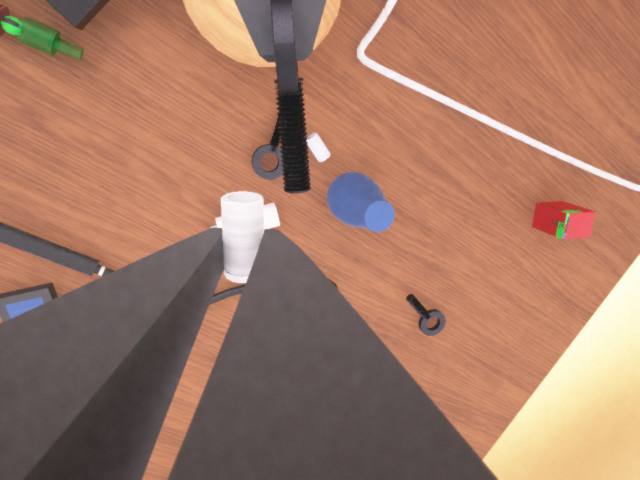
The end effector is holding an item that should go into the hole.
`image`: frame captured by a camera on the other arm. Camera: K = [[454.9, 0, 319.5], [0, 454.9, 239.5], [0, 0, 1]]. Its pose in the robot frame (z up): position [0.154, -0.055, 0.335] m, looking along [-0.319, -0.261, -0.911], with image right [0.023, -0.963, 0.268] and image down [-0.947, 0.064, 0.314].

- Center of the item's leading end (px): [297, 189]
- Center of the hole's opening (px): [242, 197]
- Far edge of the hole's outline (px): [243, 192]
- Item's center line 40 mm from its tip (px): [285, 36]
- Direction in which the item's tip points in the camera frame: [0.06, 0.92, 0.38]
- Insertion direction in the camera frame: [-0.04, 0.92, 0.38]
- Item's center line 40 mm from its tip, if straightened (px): [301, 36]
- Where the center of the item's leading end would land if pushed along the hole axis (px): [297, 199]
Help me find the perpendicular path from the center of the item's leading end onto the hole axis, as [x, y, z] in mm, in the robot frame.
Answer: [0.3, 15.2, -3.9]
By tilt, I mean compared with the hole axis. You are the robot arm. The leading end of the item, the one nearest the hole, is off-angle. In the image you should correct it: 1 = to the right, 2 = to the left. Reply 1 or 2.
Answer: 2
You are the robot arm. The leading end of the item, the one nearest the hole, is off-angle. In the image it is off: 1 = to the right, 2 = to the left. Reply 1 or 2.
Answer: 1
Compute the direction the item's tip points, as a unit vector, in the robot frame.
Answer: [-0.99, -0.10, -0.05]
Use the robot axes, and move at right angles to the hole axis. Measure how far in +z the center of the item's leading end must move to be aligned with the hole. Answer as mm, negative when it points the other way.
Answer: -3.9
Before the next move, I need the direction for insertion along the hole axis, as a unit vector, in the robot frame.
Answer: [-1.00, 0.00, -0.07]
